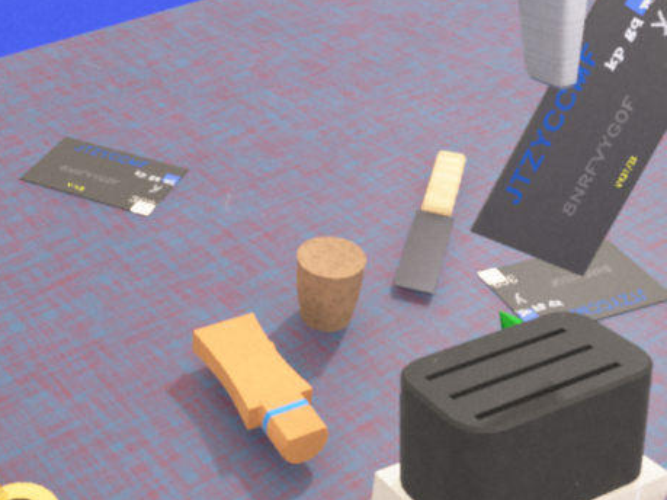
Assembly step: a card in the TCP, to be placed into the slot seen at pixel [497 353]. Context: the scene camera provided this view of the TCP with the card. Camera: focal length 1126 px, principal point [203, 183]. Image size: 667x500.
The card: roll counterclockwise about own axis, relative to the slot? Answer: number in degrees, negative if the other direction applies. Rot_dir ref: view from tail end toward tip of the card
+1

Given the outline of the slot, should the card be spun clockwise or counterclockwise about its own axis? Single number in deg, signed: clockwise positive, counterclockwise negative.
+1

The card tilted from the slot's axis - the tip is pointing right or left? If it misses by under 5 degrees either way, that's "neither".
Left

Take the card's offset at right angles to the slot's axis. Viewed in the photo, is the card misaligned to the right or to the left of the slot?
Right

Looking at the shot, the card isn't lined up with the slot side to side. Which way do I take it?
Left

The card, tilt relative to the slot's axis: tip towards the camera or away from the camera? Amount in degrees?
21 degrees towards

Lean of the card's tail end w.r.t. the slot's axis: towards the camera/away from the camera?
Away

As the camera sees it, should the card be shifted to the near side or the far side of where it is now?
the far side

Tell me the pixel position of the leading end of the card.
[528, 254]

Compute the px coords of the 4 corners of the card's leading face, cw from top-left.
[472, 231], [578, 274], [580, 275], [474, 233]

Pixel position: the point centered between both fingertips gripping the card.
[641, 60]

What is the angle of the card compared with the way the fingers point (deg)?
32

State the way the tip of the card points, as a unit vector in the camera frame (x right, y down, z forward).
[-0.44, 0.88, 0.17]

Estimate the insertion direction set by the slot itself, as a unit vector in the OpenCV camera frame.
[0.07, 0.92, 0.40]

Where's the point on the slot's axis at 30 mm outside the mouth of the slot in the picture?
[501, 271]

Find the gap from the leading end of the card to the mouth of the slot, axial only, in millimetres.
39.3

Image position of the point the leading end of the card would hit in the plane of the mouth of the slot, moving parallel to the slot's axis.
[522, 364]

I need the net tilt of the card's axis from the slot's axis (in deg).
32
